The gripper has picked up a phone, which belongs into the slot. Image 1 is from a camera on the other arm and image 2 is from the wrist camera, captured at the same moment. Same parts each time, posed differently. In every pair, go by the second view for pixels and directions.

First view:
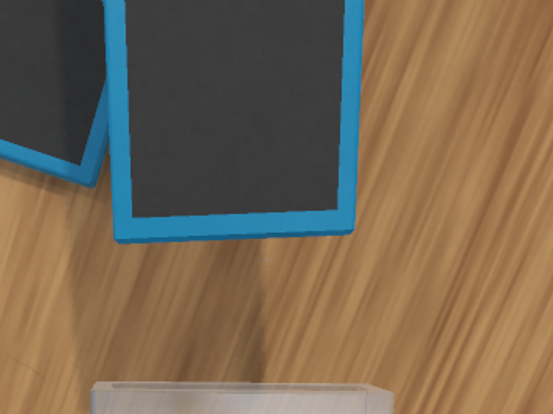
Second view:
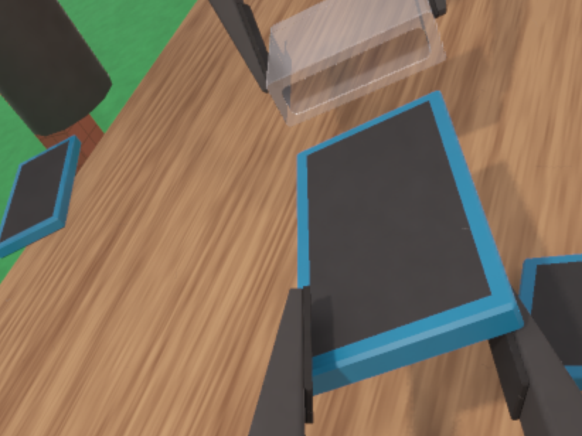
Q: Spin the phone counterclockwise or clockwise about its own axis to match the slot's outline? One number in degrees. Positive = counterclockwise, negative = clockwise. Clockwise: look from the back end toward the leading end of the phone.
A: -1

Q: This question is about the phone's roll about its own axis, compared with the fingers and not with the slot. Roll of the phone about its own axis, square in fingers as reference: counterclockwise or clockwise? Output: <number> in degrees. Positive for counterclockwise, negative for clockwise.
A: 25

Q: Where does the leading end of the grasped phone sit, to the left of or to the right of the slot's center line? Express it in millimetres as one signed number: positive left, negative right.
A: -3.0

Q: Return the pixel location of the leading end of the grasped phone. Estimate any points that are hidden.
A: [369, 131]

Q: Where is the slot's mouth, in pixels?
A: [354, 73]

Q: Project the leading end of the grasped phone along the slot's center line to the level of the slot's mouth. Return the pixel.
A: [364, 84]

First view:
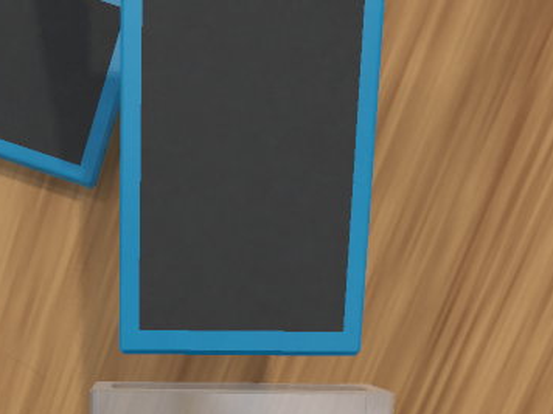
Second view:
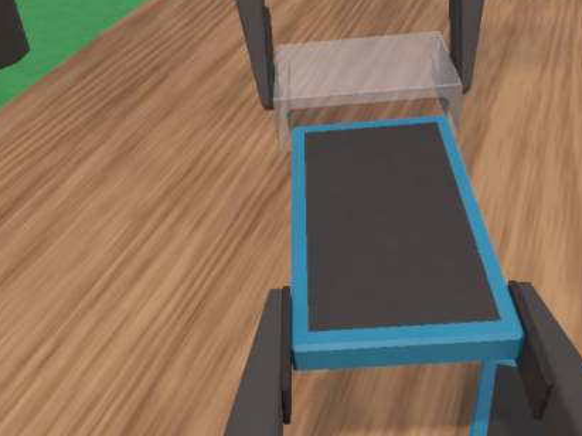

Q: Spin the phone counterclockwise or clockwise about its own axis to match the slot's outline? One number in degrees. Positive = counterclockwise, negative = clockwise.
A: 0

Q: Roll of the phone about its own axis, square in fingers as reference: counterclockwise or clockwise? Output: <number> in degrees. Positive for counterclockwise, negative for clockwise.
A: 3

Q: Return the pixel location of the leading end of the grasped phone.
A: [369, 131]

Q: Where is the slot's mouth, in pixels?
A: [367, 119]

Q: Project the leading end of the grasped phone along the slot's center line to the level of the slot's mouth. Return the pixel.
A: [367, 121]

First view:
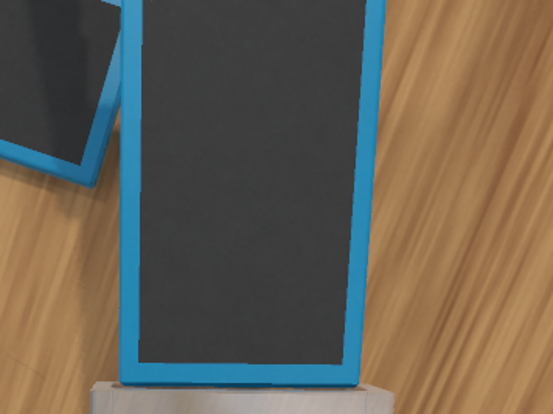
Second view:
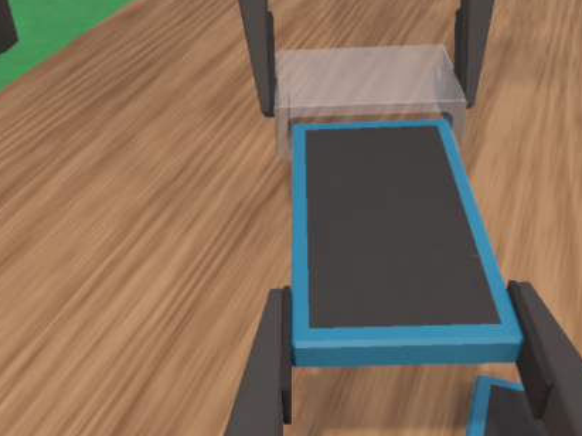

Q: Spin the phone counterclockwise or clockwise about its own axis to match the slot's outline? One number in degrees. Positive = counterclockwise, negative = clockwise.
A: 0

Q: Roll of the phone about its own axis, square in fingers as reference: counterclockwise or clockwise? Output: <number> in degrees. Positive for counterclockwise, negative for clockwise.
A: 0

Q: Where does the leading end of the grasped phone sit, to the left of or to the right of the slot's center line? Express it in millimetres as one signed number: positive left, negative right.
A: 0.0

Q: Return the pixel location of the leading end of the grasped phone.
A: [369, 131]

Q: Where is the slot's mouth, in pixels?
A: [369, 131]

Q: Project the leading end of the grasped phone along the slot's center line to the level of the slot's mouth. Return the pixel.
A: [369, 131]
